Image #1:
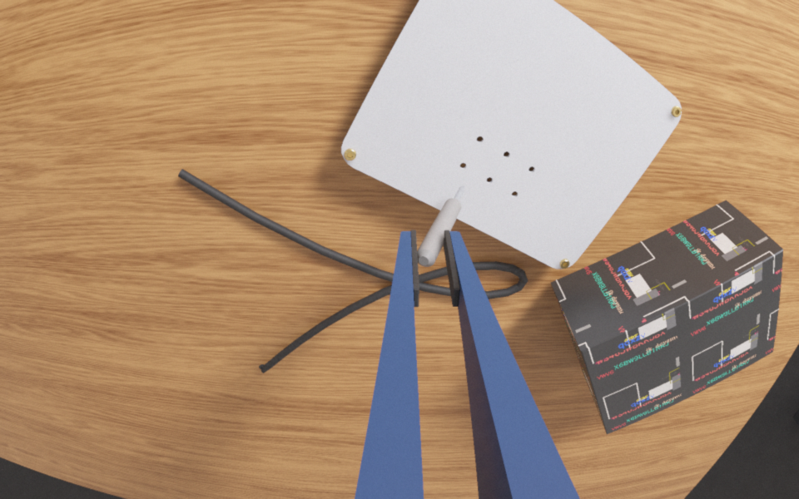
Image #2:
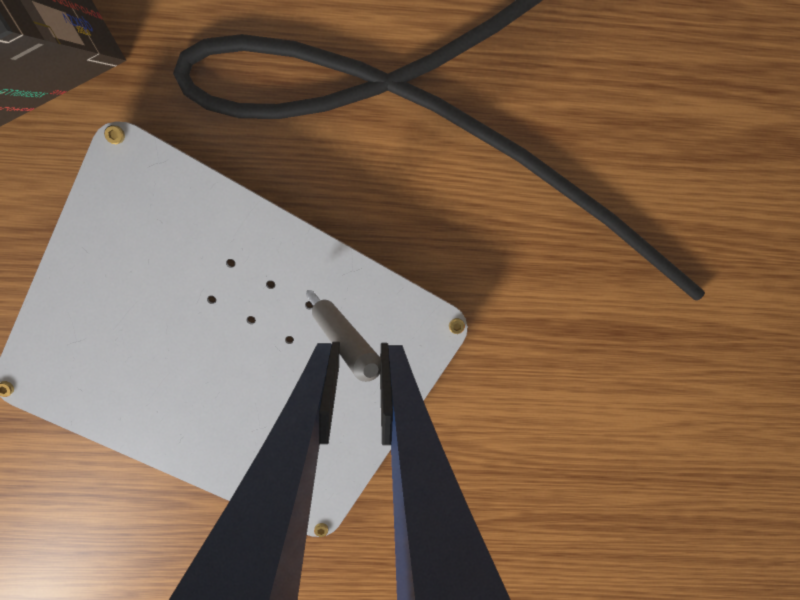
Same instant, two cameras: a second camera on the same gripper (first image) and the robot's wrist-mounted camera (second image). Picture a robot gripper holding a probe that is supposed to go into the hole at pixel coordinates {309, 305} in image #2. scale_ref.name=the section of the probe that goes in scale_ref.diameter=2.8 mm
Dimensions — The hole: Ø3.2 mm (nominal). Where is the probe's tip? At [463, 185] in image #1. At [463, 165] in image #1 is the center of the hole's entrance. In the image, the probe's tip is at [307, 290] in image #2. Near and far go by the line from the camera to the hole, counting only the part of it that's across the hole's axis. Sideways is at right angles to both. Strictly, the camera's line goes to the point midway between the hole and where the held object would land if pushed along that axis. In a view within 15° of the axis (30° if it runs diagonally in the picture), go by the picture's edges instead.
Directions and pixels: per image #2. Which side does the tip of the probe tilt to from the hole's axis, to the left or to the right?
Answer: Left

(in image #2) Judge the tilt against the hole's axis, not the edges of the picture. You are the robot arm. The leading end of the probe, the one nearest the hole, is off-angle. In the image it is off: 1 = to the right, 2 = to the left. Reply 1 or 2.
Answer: 2

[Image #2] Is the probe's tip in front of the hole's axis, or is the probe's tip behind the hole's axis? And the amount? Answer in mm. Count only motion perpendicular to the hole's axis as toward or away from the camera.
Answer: 6.9 mm in front

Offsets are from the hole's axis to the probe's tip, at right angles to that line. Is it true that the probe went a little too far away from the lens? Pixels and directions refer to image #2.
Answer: No
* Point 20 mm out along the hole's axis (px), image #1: [469, 182]
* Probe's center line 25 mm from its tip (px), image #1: [451, 208]
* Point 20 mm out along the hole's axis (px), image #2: [302, 325]
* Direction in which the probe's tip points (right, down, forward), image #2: [-0.37, -0.29, 0.88]
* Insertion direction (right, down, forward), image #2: [-0.05, -0.31, 0.95]
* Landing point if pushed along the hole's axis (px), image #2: [309, 285]
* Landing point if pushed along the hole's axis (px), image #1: [462, 180]
